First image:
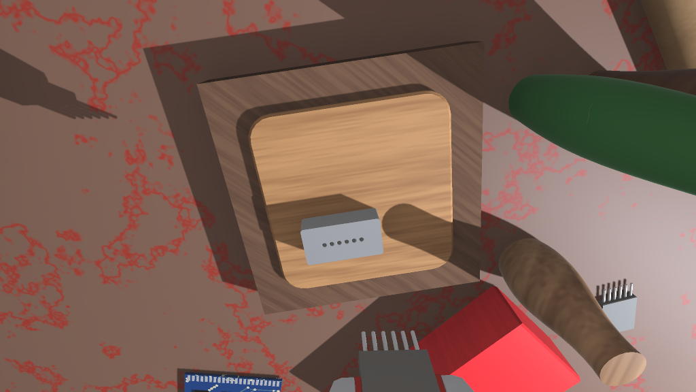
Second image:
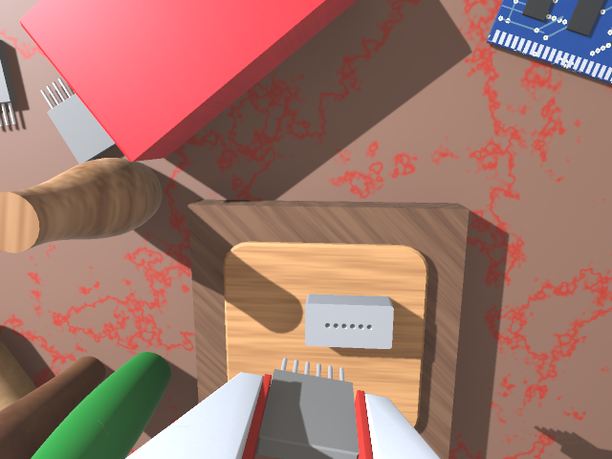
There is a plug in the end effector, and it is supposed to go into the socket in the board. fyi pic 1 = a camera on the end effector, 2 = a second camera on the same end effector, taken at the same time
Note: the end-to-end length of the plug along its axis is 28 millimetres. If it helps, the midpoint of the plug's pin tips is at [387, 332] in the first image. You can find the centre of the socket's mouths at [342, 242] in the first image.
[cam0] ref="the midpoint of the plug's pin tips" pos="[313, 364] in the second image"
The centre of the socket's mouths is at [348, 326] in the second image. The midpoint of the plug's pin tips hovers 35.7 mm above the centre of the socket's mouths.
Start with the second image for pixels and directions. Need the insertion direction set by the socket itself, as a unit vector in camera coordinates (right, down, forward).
[0.08, -0.21, 0.98]
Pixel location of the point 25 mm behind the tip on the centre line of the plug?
[307, 442]
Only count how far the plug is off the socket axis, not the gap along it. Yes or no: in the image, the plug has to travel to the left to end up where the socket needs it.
No
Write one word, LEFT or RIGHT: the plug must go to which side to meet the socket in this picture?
RIGHT
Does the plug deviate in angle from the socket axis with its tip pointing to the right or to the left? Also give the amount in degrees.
left, 1 degree
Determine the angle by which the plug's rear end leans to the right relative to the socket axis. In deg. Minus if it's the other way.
1
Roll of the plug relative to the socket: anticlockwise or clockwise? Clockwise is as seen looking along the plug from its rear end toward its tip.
clockwise
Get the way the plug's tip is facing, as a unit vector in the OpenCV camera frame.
[0.05, -0.21, 0.98]
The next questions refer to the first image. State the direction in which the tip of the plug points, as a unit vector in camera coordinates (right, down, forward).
[-0.05, -0.40, 0.92]
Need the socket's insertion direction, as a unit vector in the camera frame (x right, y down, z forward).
[-0.07, -0.40, 0.91]
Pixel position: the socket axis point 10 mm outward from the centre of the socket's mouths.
[344, 258]
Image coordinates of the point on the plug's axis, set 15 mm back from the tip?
[397, 383]
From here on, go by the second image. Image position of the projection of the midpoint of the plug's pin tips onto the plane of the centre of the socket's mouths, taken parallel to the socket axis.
[320, 304]
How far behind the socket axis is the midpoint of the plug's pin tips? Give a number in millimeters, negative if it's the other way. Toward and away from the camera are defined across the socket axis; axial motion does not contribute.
-7
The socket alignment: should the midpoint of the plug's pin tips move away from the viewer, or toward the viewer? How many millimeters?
away, 7 mm
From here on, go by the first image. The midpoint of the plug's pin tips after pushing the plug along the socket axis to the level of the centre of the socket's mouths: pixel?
[370, 255]
